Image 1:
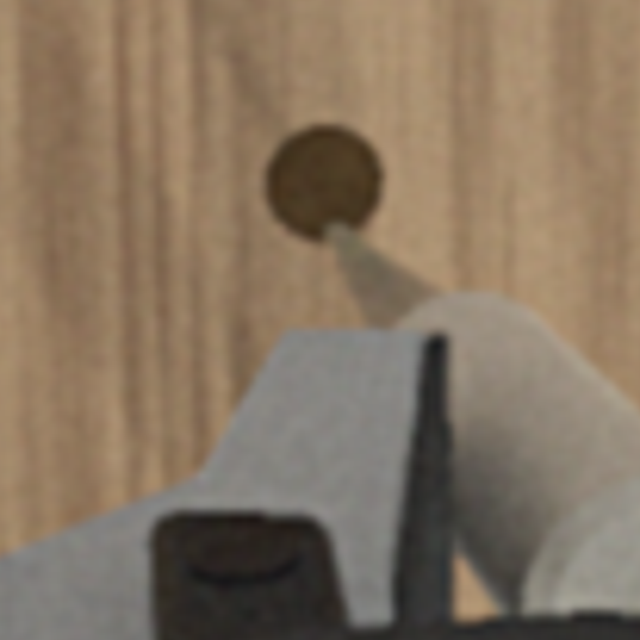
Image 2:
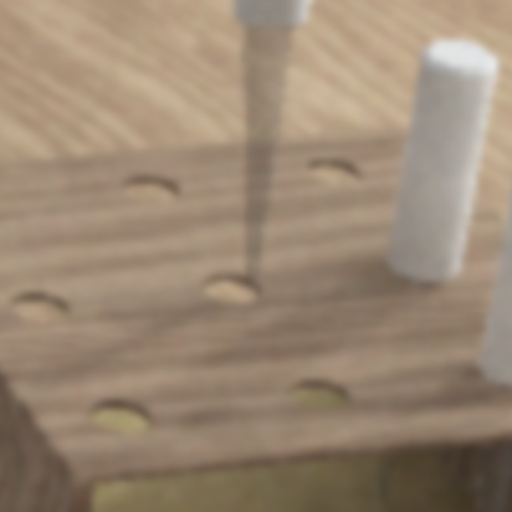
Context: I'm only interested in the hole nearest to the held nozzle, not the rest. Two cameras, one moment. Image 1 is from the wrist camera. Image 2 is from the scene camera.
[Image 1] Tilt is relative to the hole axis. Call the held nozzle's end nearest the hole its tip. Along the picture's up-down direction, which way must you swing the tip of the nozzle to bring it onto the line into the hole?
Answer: Upward
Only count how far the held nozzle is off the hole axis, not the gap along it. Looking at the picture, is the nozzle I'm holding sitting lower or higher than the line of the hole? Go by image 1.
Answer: lower
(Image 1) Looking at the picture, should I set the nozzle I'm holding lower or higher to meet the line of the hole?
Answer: higher
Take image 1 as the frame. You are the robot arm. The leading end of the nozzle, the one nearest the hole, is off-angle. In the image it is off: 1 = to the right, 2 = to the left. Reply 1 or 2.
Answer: 2
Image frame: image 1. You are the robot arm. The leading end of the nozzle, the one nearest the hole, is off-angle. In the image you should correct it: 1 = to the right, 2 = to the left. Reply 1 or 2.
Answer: 1
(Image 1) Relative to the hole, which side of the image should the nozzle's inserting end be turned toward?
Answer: Right
